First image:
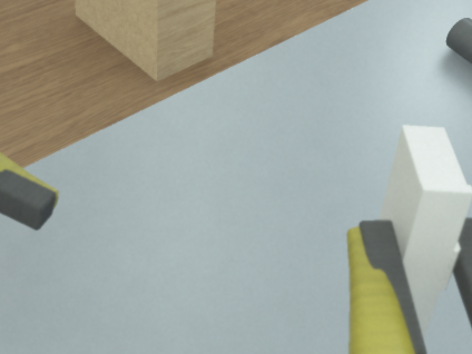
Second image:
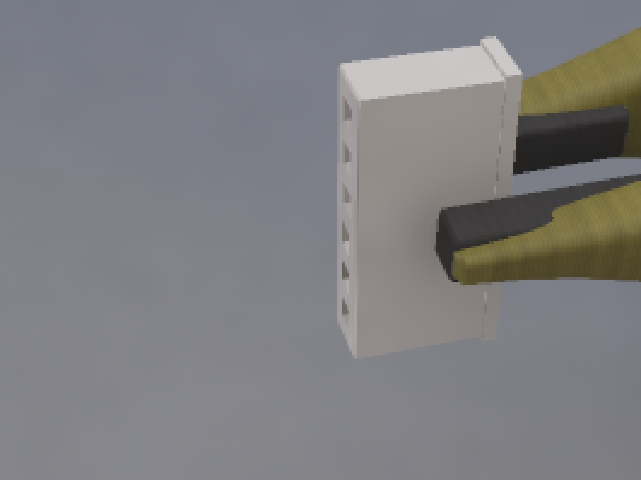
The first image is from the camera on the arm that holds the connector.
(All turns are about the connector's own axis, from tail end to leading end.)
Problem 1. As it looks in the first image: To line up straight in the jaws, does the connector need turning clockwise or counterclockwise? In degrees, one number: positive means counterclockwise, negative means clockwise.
+6
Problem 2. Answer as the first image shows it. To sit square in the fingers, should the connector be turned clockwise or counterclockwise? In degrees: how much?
Counterclockwise, 6°
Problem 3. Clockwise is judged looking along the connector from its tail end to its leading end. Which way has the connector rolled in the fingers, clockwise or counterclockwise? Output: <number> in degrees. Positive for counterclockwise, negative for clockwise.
-6
